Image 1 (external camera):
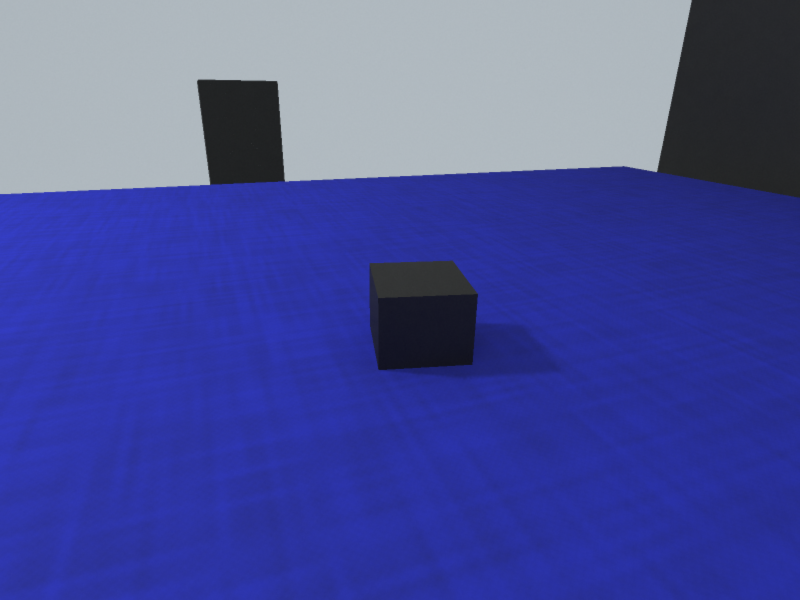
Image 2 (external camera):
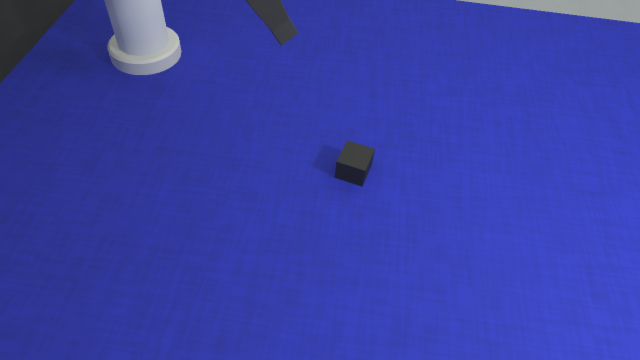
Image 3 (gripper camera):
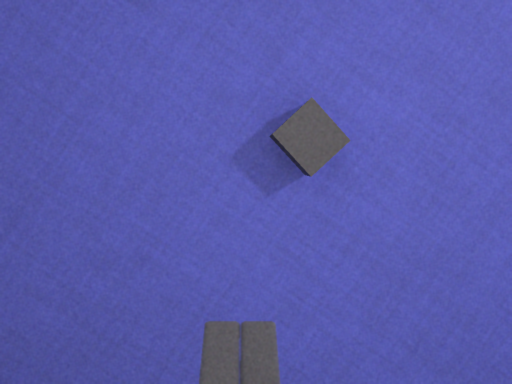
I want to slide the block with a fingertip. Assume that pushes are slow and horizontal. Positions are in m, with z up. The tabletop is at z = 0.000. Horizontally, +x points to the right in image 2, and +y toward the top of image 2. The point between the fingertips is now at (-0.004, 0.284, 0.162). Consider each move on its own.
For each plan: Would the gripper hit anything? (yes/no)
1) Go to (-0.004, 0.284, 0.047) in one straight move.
no
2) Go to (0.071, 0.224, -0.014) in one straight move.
yes
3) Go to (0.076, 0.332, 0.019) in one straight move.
no
